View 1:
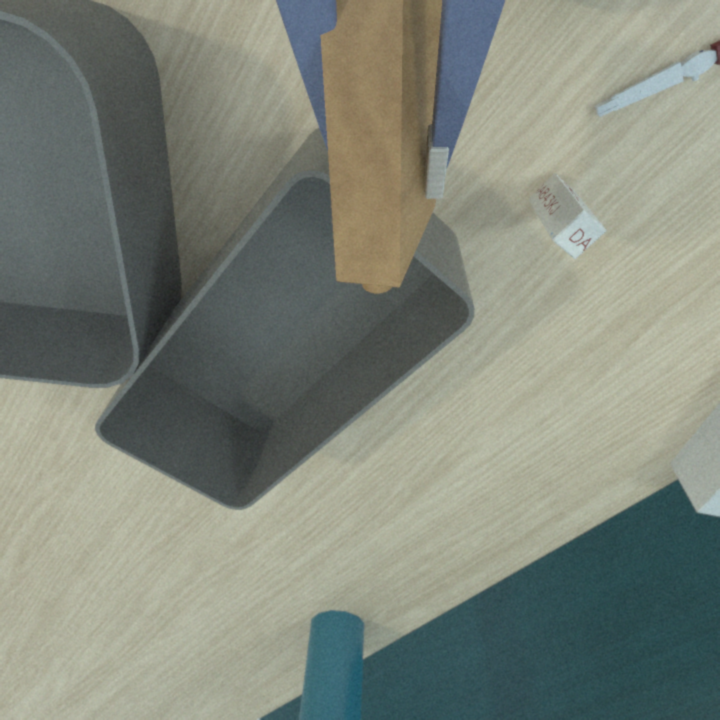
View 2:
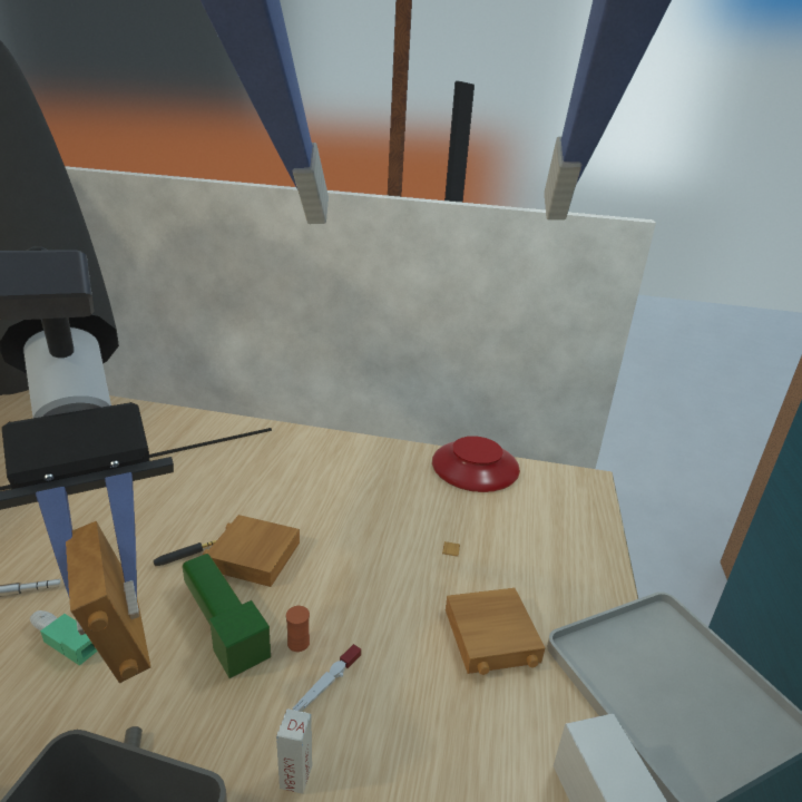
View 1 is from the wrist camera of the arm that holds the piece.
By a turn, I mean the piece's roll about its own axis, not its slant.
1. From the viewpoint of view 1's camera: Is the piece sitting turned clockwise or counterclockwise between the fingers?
clockwise
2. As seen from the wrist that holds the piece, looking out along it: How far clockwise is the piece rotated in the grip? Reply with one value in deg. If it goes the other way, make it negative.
12
